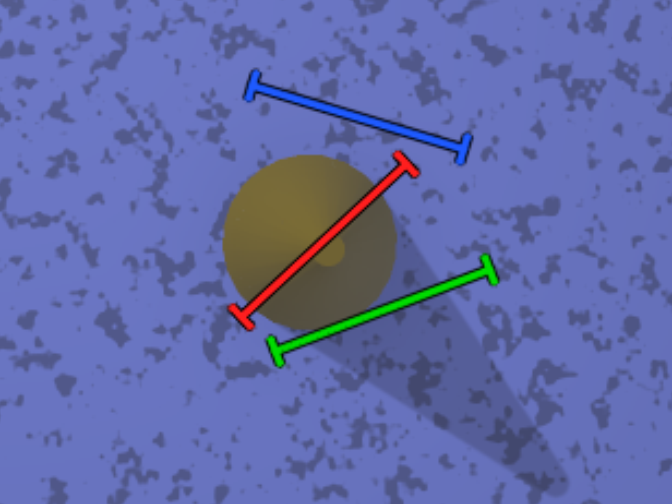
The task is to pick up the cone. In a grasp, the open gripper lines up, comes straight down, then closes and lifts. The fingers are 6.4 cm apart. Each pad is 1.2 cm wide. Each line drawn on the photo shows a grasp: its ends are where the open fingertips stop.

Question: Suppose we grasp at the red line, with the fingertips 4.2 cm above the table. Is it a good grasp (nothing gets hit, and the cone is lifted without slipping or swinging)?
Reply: Yes.
